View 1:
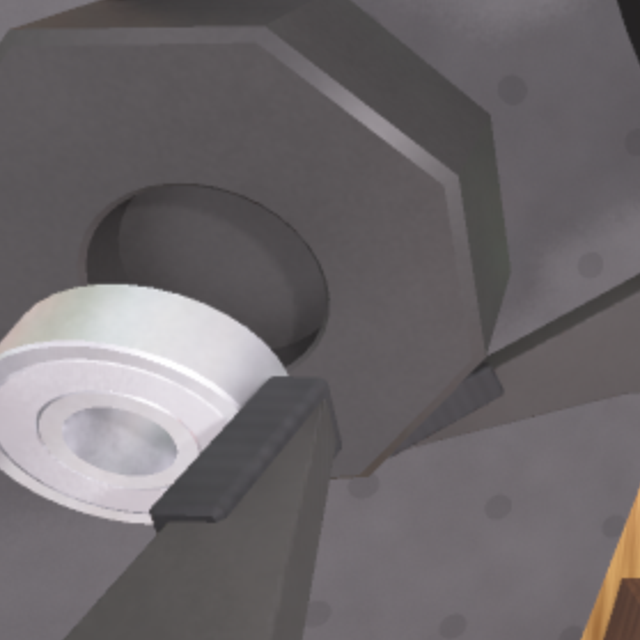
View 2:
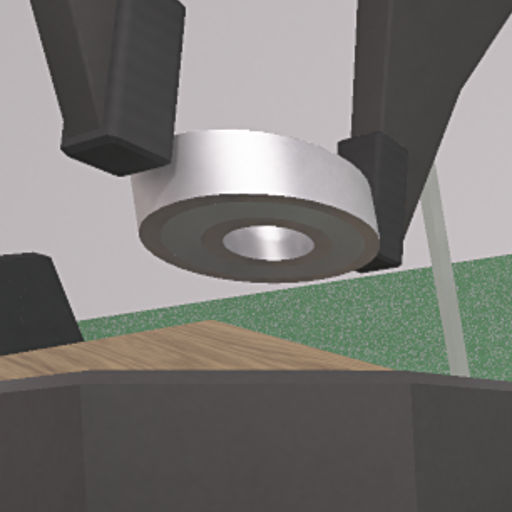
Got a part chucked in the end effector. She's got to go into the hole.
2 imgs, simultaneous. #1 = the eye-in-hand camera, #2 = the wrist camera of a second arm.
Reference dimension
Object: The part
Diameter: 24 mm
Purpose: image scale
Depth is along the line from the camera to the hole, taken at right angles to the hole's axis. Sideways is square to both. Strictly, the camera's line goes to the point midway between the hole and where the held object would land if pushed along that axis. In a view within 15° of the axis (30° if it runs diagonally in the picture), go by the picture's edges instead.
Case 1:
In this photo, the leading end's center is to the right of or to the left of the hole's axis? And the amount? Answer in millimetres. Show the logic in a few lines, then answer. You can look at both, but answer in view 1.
Leading end at (158,382), hole at (207,290)
Gap along the axis ≈ 18.5 mm
Pushed straight in, it lands at (234,294)
Its miss has a component of 23.2 px right
Scale that way ≈ 9.77 px/mm
Offset = 23.2 / 9.77 = 2.4 mm
Final answer: 2.4 mm right

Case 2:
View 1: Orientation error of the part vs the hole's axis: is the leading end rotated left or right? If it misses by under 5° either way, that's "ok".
Left

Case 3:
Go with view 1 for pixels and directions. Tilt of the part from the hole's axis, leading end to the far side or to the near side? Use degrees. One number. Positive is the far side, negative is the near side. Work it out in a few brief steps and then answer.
If it were straight, the part would be seen about 40° from end-on
It's seen about 51° from end-on
Its rear end leans 51 - 40 = 11° to the far side, so its leading end points to the near side
Final answer: -11

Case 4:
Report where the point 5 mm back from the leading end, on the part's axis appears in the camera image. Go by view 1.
(134,420)

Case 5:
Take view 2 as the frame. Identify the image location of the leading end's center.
(270,243)

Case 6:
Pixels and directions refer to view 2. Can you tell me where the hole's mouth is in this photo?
(303,394)

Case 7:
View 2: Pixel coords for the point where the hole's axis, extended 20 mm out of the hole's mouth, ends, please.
(294,236)

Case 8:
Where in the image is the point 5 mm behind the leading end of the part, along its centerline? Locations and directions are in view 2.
(263,205)

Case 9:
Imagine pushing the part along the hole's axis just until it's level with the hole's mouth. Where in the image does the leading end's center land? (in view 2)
(278,394)

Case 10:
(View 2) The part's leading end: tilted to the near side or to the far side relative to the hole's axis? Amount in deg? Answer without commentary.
11° to the near side

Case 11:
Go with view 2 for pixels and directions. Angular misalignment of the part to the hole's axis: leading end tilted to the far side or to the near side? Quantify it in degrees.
11° to the near side
